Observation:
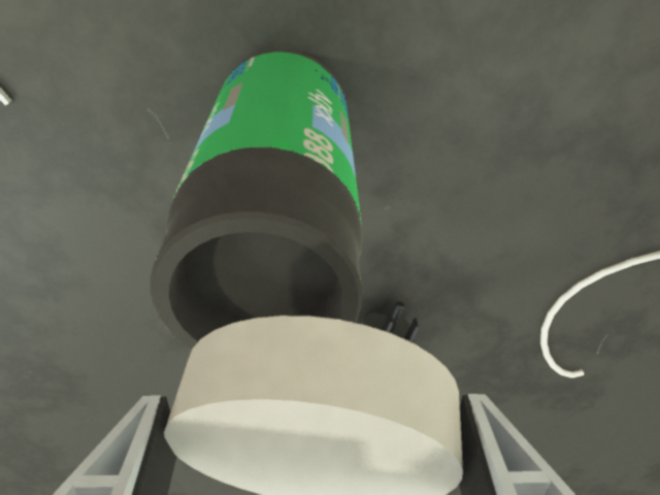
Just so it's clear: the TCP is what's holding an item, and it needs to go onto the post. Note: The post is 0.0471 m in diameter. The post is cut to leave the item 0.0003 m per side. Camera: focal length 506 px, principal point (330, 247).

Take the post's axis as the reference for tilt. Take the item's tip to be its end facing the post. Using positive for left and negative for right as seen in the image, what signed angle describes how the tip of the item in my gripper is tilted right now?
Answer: -7°
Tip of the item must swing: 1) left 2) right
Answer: 1
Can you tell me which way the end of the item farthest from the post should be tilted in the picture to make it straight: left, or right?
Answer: Right
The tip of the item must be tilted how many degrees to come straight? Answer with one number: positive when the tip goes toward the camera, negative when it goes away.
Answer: -13°
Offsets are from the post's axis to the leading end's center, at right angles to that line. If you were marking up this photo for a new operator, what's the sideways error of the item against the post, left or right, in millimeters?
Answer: Right, 14.2 mm
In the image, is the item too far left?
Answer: No
